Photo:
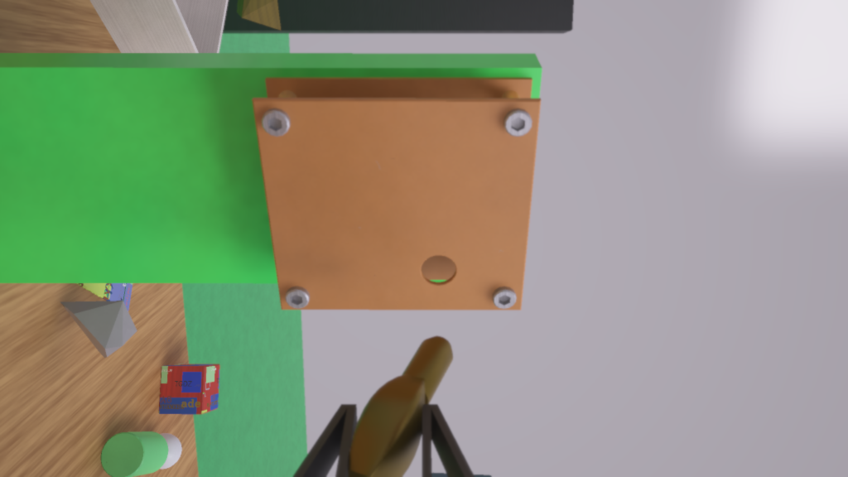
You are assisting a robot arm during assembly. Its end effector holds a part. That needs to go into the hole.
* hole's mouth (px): (438, 270)
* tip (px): (440, 345)
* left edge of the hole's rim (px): (420, 271)
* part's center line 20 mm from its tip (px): (408, 400)
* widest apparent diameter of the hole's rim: 35 px
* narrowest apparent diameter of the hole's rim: 29 px
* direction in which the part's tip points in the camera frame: [0.38, -0.49, 0.79]
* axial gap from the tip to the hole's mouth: 28.8 mm
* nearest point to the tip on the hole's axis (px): (440, 335)
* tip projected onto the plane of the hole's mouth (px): (438, 279)
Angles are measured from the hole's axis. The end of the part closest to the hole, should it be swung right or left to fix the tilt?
It should be swung left.
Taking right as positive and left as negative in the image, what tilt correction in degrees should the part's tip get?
-21.9°
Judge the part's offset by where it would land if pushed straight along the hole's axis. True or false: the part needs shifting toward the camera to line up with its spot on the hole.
True
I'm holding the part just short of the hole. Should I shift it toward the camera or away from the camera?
I should shift it toward the camera.
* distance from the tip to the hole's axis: 3.2 mm
